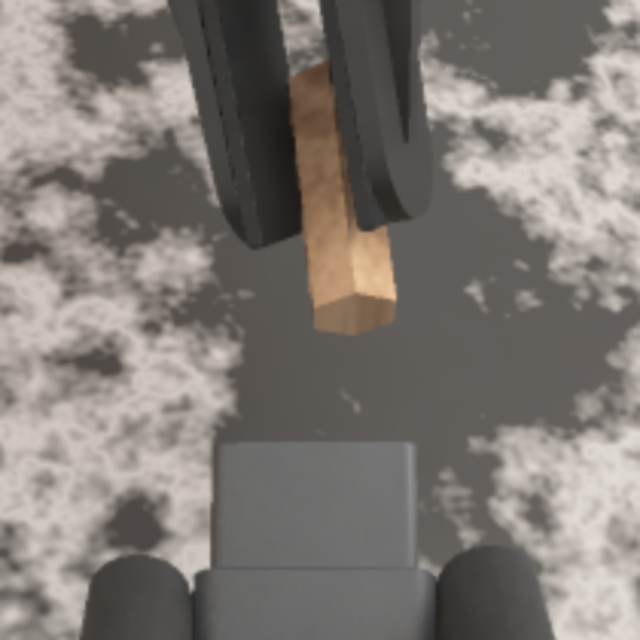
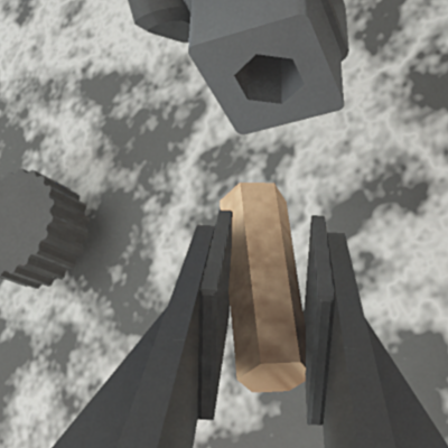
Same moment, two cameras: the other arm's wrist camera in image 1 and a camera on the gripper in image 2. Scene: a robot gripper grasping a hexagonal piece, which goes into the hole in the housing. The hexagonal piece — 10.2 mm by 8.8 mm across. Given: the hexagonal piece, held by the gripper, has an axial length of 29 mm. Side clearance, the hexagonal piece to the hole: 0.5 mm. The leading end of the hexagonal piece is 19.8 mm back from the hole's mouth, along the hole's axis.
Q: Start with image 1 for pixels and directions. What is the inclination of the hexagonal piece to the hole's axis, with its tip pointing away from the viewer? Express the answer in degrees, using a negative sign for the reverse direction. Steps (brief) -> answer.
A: Tip at (354, 314)
20 mm back along its center line: (334, 156)
If it were straight, that would be at (353, 151)
The difference has a component of 3.4 px away from the viewer
At about 4.77 px/mm, that's 3.4 / 4.77 = 0.7 mm
Its rear end leans asin(0.7 / 20) = 2° that way, so its tip points toward the viewer
So: -2
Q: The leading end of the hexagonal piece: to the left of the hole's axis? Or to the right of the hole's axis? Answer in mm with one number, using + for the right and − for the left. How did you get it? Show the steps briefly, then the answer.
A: Tip at (354, 314), hole at (314, 476)
Gap along the axis ≈ 19.8 mm
Pushed straight in, it lands at (356, 489)
Its miss has a component of 41.2 px to the right
Scale that way ≈ 9.72 px/mm
Offset = 41.2 / 9.72 = 4.2 mm
So: 4.2
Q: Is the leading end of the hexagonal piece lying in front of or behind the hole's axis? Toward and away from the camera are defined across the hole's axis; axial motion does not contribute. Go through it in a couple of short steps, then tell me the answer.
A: Image 1: tip at (354, 314), hole at (314, 476)
Image 2: tip at (253, 201), hole at (269, 79)
Let g be the gap along the axis, d the offset away from image 1's camera, and s the offset to the right in image 1
s ≈ 4.2 mm
In image 1 it looks 17.5 mm out along the axis: 0.95 g - 0.31 d + 0.01 s = 17.5
In image 2 it looks 17.8 mm out along the axis: 0.69 g + 0.67 d + 0.25 s = 17.8
Solving: g = 19.9 mm, d = 4.5 mm
So: Behind
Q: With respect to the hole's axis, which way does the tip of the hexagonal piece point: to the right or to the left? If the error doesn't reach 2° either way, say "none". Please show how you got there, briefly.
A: Tip at (354, 314)
20 mm back along its center line: (334, 156)
If it were straight, that would be at (353, 151)
The difference has a component of 18.1 px to the left
At about 8.86 px/mm, that's 18.1 / 8.86 = 2.0 mm
Its rear end leans asin(2.0 / 20) = 6° that way, so its tip points to the right
So: Right
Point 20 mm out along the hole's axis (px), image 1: (314, 296)
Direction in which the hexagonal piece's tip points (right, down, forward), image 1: [0.10, 0.94, -0.32]
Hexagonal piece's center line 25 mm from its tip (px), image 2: (271, 349)
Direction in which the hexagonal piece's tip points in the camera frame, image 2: [-0.13, -0.84, 0.52]
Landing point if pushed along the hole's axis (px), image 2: (254, 104)
